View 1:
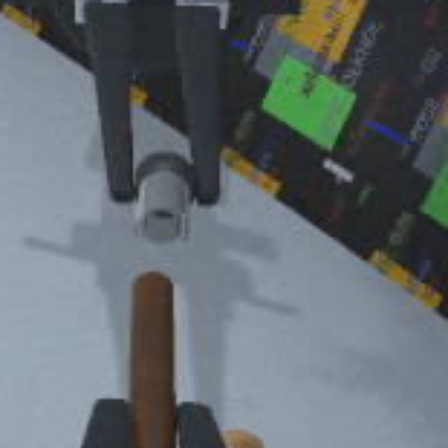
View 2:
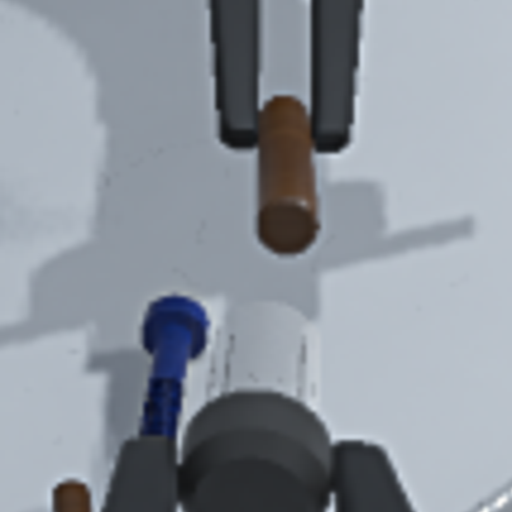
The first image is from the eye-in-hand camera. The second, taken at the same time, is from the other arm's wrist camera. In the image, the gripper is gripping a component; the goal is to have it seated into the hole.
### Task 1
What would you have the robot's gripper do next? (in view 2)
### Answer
Swing the component's back end 2 degrees to the right and 7 degrees nearer to the camera, pivoting on its tip. Shift the component 1 mm to the left and 1 mm further from the camera. Then guide it straight in.
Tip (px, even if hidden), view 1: (152, 286)
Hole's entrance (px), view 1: (161, 229)
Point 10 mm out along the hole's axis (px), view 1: (160, 252)
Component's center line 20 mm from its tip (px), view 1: (152, 356)
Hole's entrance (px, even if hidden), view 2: (267, 346)
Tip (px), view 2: (287, 227)
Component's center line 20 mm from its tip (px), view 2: (285, 176)
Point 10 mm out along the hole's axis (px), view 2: (271, 300)
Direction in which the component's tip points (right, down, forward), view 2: [-0.05, 0.33, -0.94]
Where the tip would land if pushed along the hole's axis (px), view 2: (277, 337)
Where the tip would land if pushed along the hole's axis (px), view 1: (157, 224)
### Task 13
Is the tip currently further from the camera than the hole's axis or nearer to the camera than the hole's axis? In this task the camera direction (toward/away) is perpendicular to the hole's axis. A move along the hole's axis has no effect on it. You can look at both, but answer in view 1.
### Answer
Nearer
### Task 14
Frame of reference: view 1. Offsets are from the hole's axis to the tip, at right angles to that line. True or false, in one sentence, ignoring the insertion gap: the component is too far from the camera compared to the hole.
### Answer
False, it is not too far from the camera.
